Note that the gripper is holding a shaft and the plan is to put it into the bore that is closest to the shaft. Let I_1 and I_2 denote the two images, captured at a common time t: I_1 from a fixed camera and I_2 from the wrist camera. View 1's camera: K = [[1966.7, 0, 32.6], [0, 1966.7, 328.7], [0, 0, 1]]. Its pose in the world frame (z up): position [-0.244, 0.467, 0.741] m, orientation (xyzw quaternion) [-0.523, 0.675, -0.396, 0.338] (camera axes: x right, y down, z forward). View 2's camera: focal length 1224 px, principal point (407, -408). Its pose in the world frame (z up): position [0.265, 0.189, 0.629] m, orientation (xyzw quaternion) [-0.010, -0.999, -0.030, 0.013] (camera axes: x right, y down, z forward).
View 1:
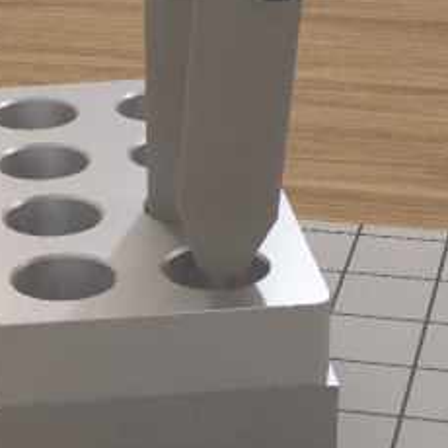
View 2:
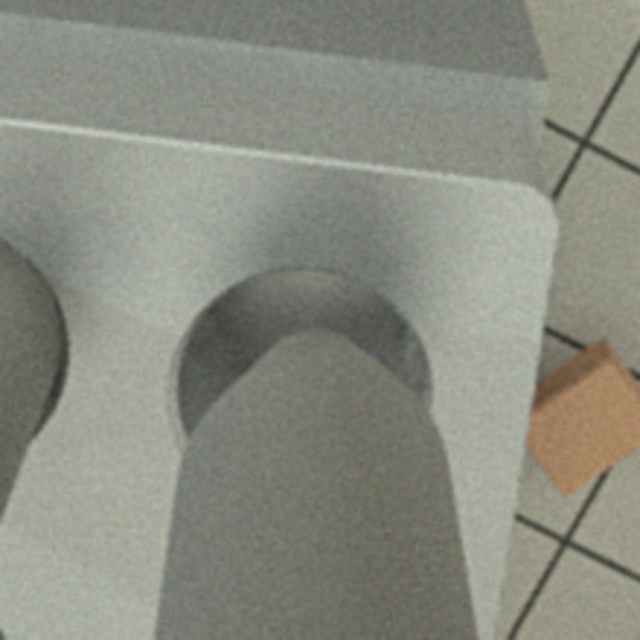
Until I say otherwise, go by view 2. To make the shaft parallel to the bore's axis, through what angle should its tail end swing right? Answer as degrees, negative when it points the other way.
-3

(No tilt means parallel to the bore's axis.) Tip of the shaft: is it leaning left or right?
Left.

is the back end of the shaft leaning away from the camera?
no

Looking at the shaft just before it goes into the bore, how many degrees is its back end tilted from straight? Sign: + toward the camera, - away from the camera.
+4°

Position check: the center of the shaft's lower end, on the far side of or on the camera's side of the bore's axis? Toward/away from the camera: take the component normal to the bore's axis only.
camera's side

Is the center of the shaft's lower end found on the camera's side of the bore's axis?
yes
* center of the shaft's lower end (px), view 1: (221, 265)
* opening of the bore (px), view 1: (215, 266)
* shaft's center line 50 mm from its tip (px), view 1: (236, 114)
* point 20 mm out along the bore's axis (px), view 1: (215, 206)
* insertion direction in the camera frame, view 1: [0.04, 0.89, 0.46]
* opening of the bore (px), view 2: (300, 395)
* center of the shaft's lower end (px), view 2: (313, 388)
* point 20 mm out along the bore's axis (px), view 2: (289, 523)
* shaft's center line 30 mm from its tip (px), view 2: (315, 574)
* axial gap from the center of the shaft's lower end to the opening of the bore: 0.8 mm
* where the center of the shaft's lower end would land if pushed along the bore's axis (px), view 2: (313, 384)
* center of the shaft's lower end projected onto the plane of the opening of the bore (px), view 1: (221, 267)
